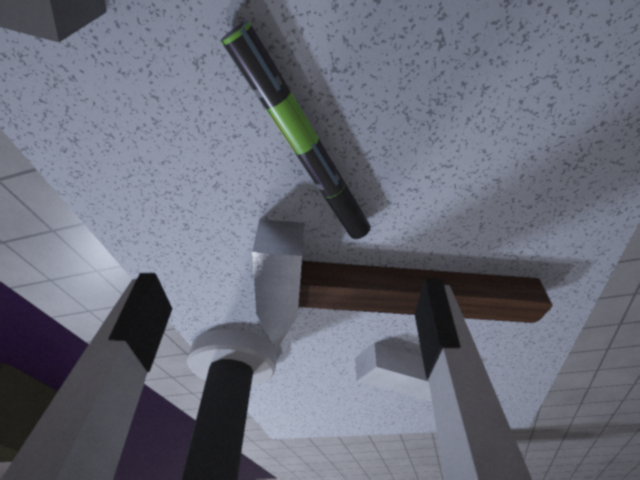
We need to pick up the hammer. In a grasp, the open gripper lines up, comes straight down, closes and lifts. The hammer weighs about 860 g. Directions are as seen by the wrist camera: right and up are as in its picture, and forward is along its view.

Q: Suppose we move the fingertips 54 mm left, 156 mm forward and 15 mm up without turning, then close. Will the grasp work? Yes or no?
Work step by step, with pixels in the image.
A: Open fingertips: (180, 241) and (288, 243)
Their height above the table: 4 mm
Way in: a finger hits the hammer at (286, 280).
Answer: No

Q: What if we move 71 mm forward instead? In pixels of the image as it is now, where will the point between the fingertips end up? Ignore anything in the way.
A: (301, 273)

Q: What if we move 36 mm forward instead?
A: (298, 281)

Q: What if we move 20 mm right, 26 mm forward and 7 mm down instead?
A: (349, 302)

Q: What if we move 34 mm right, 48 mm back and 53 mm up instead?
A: (460, 40)

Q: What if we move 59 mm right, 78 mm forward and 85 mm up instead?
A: (415, 109)

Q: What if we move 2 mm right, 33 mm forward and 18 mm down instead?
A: (302, 326)

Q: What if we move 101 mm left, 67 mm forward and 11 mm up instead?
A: (96, 251)
